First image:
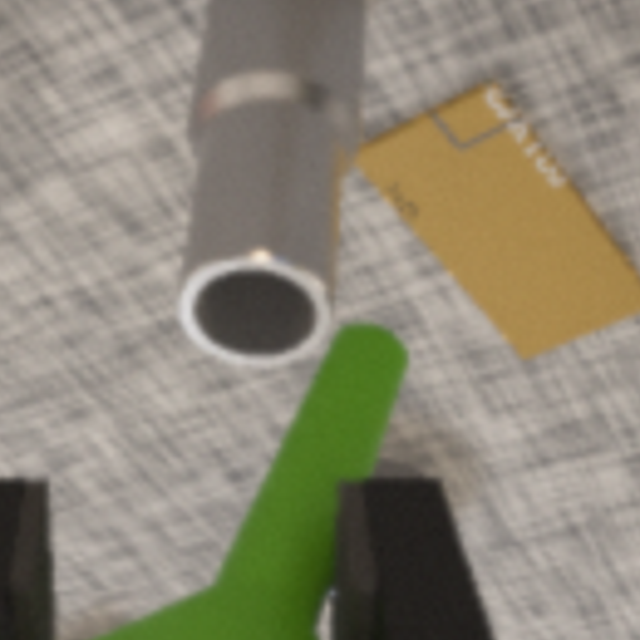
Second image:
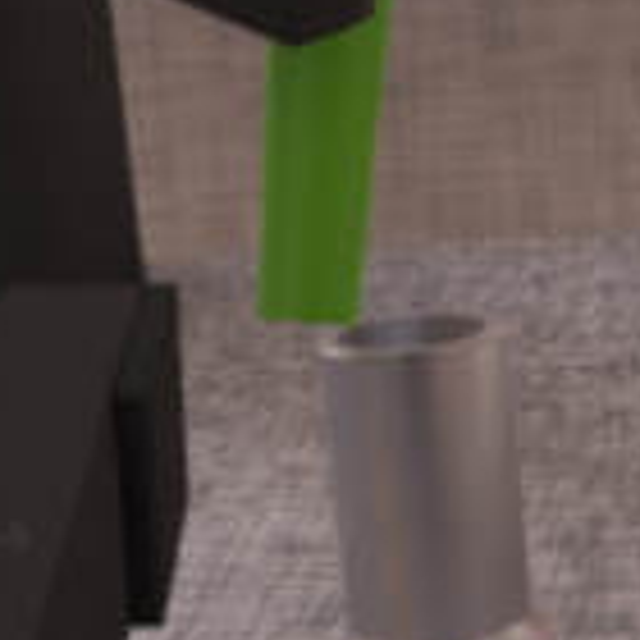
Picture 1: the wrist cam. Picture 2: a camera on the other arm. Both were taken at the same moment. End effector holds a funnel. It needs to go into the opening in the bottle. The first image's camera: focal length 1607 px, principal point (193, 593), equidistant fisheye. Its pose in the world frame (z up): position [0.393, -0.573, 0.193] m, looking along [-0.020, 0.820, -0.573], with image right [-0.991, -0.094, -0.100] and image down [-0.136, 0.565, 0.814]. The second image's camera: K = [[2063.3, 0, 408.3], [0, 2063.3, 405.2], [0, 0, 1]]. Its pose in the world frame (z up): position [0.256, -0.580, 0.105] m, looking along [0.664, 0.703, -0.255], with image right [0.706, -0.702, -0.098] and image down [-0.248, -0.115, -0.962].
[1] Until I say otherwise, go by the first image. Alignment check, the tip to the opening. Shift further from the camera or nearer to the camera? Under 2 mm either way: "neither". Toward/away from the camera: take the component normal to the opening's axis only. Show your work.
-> The first image: tip at (370, 352), opening at (254, 313)
The second image: tip at (305, 321), opening at (411, 331)
Let g be the gap along the axis, d the offset away from the first image's camera, and s the offset to the right in the first image
s ≈ 13.3 mm
In the first image it looks 2.8 mm out along the axis: 0.71 g + 0.71 d - 0.04 s = 2.8
In the second image it looks 1.8 mm out along the axis: 0.98 g + 0.14 d - 0.17 s = 1.8
Solving: g = 4.1 mm, d = 0.6 mm
Final answer: neither
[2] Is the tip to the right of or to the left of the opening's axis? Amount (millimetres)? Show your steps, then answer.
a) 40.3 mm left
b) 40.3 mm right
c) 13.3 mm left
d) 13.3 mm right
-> Tip at (370, 352), opening at (254, 313)
Gap along the axis ≈ 4.0 mm
Pushed straight in, it lands at (371, 327)
Its miss has a component of 117.2 px to the right
Scale that way ≈ 8.79 px/mm
Offset = 117.2 / 8.79 = 13.3 mm
Final answer: d
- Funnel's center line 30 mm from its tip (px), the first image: (288, 549)
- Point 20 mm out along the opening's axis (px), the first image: (240, 446)
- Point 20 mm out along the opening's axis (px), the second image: (389, 118)
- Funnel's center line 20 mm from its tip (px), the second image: (322, 94)
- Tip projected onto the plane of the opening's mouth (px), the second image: (310, 365)
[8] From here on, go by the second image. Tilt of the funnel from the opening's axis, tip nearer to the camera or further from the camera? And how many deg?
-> Nearer, 10°
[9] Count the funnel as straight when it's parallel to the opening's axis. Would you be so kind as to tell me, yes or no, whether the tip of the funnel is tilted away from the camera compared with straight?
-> No
